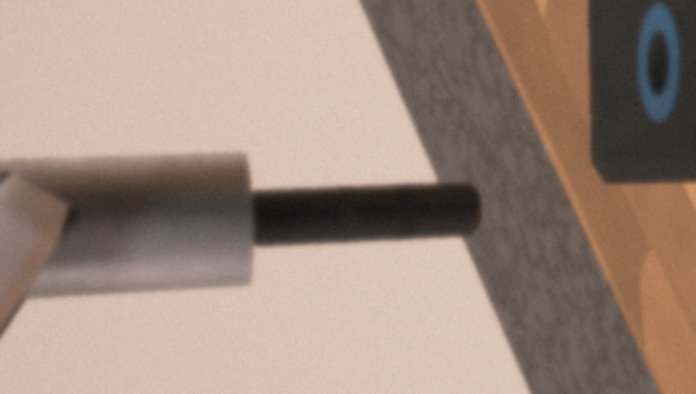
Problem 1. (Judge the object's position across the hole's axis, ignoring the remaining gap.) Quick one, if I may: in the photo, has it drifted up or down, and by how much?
Down, 9.1 mm

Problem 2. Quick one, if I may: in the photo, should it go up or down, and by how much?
Up, 9.1 mm

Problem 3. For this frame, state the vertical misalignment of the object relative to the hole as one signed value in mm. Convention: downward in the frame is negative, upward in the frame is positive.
-9.1 mm

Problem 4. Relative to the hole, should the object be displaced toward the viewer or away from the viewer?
Toward the viewer

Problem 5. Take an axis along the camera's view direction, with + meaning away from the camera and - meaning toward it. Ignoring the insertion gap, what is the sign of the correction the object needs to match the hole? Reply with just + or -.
-
